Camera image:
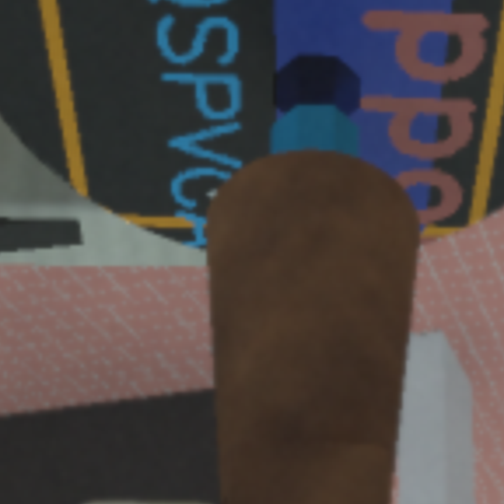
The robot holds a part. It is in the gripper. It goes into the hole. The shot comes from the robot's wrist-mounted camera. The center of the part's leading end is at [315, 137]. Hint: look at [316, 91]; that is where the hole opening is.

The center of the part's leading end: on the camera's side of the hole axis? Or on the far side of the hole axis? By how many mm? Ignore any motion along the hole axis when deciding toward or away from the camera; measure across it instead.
0 mm
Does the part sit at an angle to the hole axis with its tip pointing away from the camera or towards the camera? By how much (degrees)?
0°
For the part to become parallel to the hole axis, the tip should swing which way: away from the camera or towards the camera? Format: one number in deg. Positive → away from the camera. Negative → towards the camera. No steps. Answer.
0
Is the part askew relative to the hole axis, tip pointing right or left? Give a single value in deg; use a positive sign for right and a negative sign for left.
0
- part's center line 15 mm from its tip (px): [310, 324]
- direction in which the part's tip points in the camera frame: [0.00, -0.85, 0.52]
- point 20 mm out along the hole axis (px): [310, 335]
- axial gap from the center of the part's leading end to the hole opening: 4 mm
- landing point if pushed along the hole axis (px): [316, 91]
